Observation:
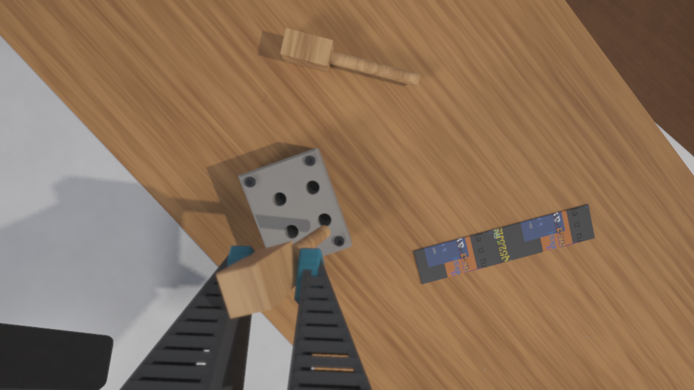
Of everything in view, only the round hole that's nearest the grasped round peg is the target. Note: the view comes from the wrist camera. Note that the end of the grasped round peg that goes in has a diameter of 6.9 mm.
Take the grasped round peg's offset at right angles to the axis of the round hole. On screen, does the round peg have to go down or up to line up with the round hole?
Up

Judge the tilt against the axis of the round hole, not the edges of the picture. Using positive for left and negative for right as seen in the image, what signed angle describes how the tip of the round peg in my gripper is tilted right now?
-15°
